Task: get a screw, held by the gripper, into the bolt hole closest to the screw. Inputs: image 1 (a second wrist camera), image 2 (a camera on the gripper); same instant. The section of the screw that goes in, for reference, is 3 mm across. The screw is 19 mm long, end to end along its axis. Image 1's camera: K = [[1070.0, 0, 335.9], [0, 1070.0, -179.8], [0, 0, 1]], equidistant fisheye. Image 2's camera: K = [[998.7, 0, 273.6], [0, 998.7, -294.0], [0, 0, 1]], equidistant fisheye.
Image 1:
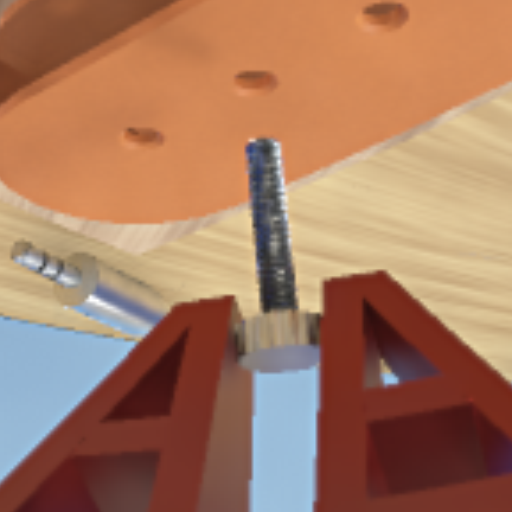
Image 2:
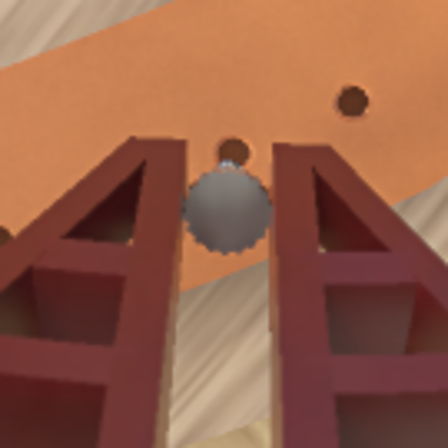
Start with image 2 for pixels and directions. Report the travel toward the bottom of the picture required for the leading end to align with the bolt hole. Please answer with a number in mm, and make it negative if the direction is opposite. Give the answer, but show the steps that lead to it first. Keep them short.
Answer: Leading end at (229, 174), bolt hole at (234, 154)
Gap along the axis ≈ 6.8 mm
Pushed straight in, it lands at (229, 163)
Its miss has a component of 8.8 px toward the bottom of the picture
Scale that way ≈ 9.12 px/mm
Offset = 8.8 / 9.12 = 1.0 mm
Answer: -1.0
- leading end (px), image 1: (262, 144)
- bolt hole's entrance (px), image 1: (253, 83)
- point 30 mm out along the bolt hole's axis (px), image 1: (288, 417)
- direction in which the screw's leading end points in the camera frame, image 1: [-0.12, -0.69, 0.71]
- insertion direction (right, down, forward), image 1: [-0.12, -0.69, 0.71]
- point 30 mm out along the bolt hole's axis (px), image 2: (233, 212)
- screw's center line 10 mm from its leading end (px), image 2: (228, 192)
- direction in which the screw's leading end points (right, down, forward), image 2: [-0.04, 0.29, 0.96]
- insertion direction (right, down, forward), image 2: [-0.04, 0.29, 0.96]
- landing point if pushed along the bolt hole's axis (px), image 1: (256, 77)

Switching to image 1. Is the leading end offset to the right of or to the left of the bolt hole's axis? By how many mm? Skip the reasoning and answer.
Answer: 0.3 mm right
